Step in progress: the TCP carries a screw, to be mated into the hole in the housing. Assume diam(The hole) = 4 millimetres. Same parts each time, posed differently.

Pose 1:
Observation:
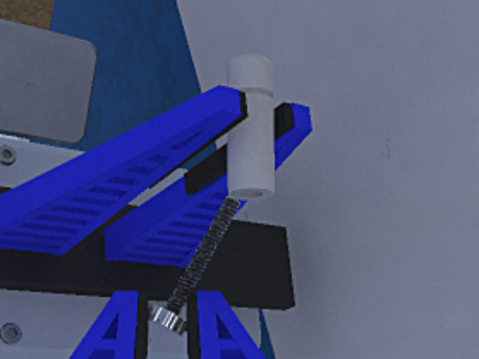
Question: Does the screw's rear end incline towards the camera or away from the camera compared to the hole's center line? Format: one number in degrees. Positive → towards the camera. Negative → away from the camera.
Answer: 3

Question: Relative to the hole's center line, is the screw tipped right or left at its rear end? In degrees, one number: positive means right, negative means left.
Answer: -29
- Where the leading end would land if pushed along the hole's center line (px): (233, 191)

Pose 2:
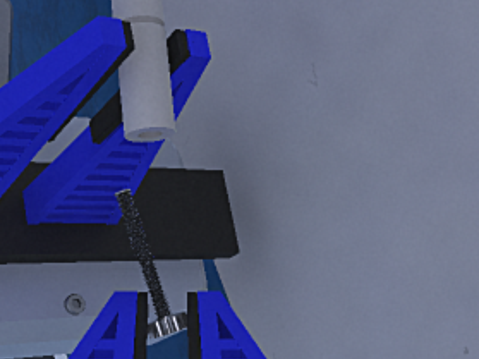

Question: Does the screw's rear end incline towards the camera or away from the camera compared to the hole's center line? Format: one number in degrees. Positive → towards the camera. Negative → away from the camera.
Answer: -6

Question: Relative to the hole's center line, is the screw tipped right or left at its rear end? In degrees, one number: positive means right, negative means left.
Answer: 13
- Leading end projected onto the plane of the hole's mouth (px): (118, 151)

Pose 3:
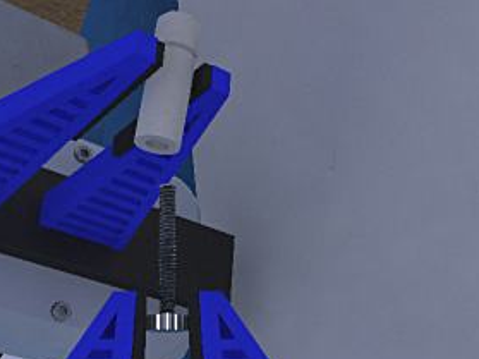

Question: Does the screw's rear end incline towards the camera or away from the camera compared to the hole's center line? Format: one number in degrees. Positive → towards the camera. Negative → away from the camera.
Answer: -4

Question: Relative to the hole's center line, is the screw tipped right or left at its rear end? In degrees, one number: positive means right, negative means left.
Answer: 10
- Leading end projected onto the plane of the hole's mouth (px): (174, 147)

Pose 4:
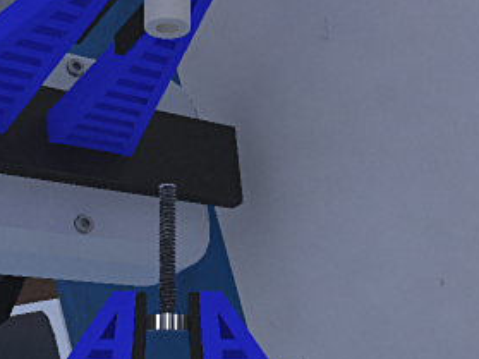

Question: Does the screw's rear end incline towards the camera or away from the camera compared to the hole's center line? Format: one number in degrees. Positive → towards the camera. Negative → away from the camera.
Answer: 0

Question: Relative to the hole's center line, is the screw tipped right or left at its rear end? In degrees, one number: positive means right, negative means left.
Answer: 0
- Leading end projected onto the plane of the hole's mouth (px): (167, 28)

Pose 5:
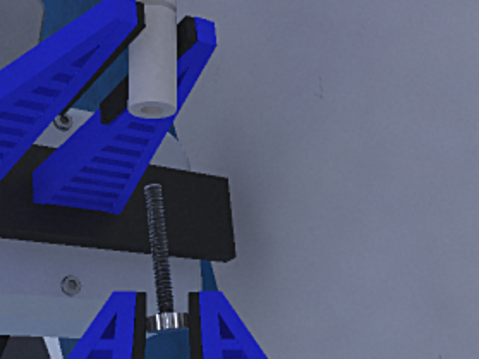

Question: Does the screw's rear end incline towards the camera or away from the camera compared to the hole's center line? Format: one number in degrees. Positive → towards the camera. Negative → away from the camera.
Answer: 1

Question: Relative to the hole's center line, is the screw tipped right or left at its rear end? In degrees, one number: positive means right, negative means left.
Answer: 6
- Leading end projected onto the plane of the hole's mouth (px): (152, 119)

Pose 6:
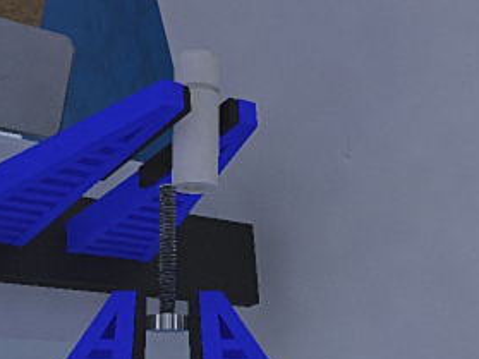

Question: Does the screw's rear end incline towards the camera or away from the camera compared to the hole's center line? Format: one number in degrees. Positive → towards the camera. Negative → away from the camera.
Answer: 0

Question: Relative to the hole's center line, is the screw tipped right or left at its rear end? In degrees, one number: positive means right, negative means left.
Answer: 1
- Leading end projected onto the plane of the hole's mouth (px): (167, 182)

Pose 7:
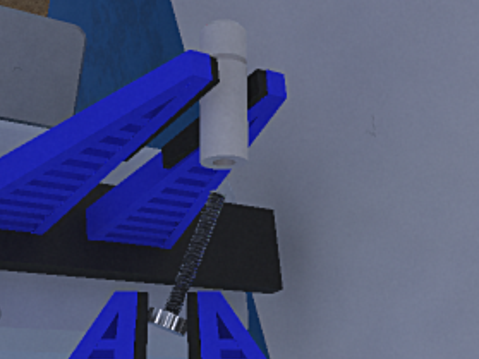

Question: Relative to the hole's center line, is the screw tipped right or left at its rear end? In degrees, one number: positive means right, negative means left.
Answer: -21
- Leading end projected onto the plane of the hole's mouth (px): (218, 165)

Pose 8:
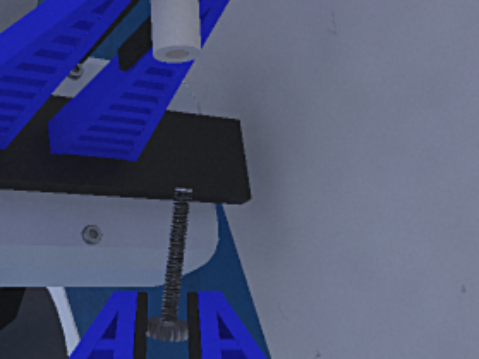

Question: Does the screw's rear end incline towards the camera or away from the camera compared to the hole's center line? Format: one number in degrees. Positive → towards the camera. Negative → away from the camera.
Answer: -15

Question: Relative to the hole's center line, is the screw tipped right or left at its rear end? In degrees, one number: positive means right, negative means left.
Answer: -9
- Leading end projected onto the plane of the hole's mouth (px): (176, 49)
